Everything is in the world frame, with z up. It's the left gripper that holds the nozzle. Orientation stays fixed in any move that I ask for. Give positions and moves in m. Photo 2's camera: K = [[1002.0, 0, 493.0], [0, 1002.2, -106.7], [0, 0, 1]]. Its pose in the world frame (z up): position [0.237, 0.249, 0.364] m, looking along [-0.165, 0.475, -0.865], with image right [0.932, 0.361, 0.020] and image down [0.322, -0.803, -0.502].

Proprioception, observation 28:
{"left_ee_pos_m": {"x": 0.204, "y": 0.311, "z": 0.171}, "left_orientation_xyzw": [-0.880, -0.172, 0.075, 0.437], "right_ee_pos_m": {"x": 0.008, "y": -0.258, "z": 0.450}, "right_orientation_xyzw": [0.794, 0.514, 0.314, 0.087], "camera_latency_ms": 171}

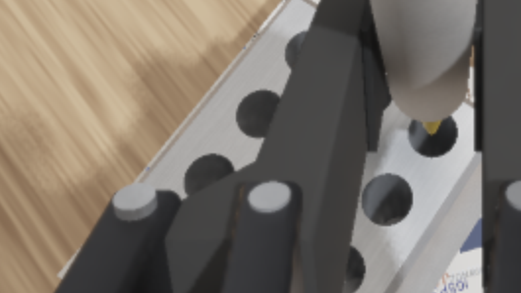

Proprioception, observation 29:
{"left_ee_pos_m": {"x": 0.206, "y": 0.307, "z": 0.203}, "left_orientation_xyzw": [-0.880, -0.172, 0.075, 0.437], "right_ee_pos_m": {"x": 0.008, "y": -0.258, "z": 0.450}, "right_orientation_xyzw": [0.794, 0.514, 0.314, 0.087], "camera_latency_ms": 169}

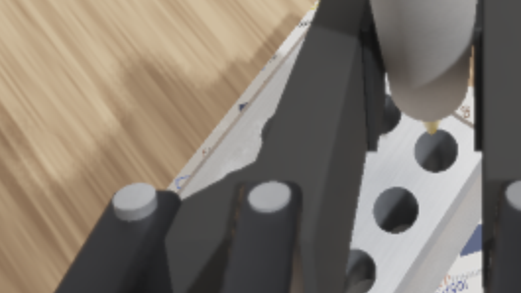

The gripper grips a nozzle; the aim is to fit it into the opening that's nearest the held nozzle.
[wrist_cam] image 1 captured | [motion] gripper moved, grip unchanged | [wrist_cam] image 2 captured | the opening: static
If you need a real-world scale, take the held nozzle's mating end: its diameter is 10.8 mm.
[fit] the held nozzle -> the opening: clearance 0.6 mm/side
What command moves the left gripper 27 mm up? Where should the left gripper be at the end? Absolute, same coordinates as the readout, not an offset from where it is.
{"x": 0.206, "y": 0.307, "z": 0.230}
